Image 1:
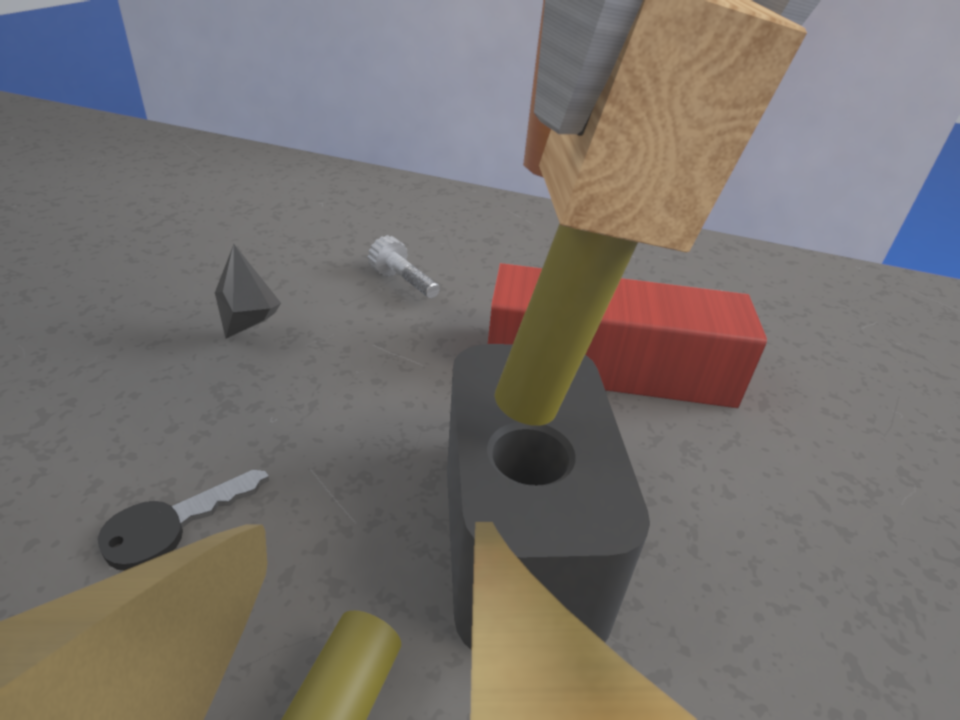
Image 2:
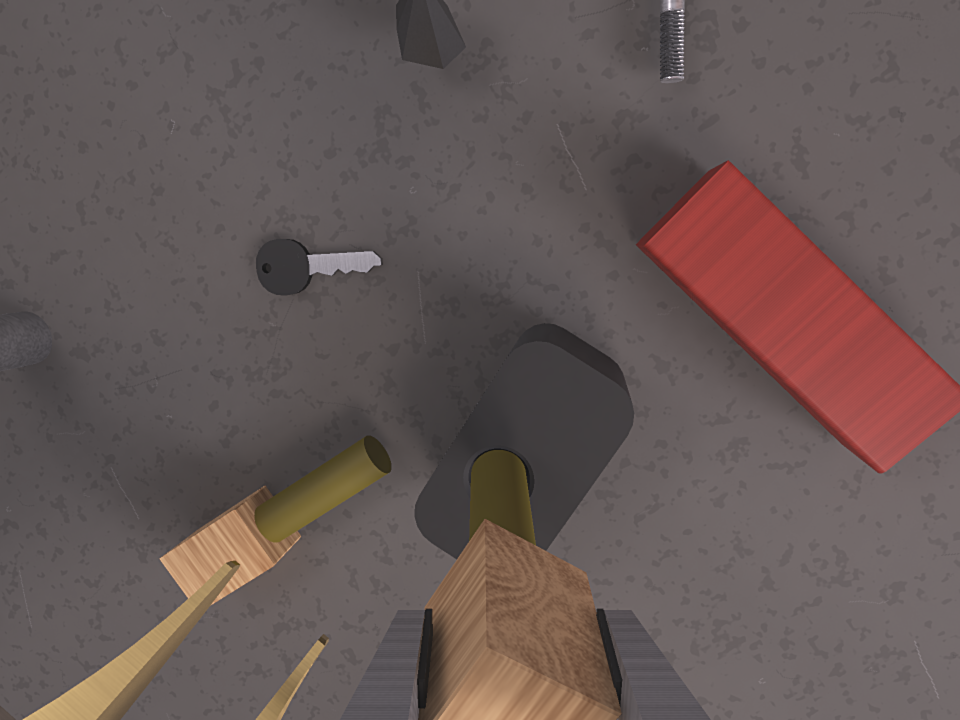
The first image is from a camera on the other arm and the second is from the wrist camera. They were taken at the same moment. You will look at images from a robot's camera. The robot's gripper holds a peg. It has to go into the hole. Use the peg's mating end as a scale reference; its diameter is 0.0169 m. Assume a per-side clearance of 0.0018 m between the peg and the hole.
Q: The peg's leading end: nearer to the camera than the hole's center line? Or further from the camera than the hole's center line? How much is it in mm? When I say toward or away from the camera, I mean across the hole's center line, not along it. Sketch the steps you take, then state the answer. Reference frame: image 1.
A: Image 1: tip at (525, 401), hole at (531, 452)
Image 2: tip at (498, 474), hole at (498, 479)
Let g be the gap along the axis, d the offset away from image 1's camera, and s the offset to the right in image 1
s ≈ -3.5 mm
In image 1 it looks 12.5 mm out along the axis: 0.7 g + 0.71 d + 0.01 s = 12.5
In image 2 it looks -1.5 mm out along the axis: 0.36 g - 0.82 d + 0.44 s = -1.5
Solving: g = 12.4 mm, d = 5.4 mm
Final answer: Further, 5.4 mm
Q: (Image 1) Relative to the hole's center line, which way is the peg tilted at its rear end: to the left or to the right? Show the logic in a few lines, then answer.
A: Tip at (525, 401)
50 mm back along its center line: (597, 234)
If it were straight, that would be at (553, 225)
The difference has a component of 45.7 px to the right
At about 4.75 px/mm, that's 45.7 / 4.75 = 9.6 mm
Its rear end leans asin(9.6 / 50) = 11° that way, so its tip points to the left
Final answer: Right
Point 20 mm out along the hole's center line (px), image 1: (541, 395)
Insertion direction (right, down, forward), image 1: [-0.07, 0.79, 0.61]
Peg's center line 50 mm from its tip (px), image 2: (503, 572)
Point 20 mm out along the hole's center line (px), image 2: (490, 503)
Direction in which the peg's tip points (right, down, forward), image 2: [0.00, -0.30, 0.95]
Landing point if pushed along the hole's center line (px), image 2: (502, 461)
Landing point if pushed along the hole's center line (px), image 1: (520, 435)
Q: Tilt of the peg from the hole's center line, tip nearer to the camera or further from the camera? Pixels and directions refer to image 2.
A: Nearer
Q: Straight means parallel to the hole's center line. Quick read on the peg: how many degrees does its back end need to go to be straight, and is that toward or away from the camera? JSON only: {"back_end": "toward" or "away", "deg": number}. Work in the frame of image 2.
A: {"back_end": "toward", "deg": 4}
